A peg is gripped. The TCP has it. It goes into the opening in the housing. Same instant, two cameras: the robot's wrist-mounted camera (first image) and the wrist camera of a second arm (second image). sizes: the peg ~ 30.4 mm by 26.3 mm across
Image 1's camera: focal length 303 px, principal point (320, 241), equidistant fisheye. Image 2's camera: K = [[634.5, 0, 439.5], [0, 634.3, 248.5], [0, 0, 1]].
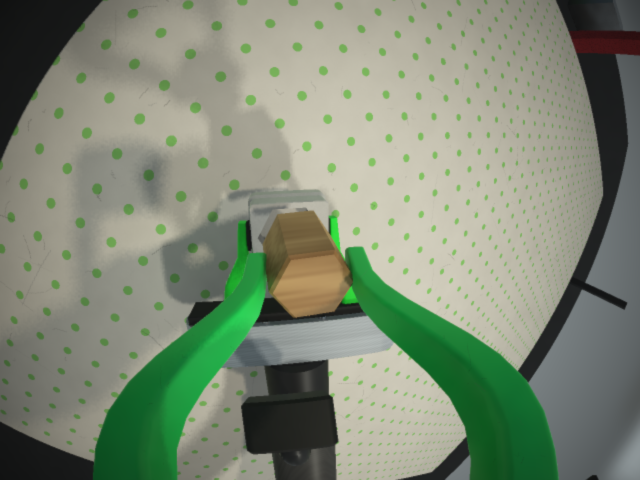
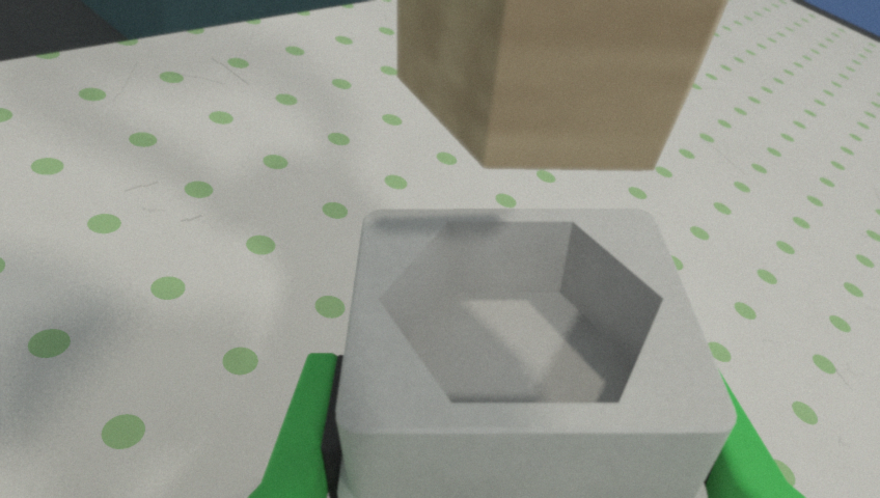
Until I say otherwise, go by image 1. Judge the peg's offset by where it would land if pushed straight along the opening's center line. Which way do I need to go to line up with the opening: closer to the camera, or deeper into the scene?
Deeper into the scene.
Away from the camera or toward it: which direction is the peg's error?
Toward the camera.
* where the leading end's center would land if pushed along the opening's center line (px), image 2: (524, 261)
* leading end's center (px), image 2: (545, 89)
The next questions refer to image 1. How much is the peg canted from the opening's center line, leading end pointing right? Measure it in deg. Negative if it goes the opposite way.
-1
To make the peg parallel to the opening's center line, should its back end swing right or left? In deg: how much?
1 deg left
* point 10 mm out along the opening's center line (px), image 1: (292, 242)
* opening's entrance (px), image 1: (290, 236)
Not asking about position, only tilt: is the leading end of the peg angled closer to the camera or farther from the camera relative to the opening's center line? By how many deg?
9 deg closer
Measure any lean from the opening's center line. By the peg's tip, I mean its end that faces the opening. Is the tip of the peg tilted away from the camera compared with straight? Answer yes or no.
no
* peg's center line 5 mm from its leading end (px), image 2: (554, 46)
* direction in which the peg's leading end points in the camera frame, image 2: [-0.05, 0.65, 0.76]
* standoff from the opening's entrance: 23.9 mm
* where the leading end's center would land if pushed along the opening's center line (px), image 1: (292, 223)
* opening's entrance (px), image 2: (521, 298)
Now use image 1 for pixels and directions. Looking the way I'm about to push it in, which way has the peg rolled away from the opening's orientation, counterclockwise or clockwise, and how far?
Counterclockwise, 2°.
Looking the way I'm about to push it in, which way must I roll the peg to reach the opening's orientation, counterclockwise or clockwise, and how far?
Clockwise, 2°.
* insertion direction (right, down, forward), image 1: [-0.17, -0.33, 0.93]
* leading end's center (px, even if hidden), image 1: (296, 238)
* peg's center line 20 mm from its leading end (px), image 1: (304, 262)
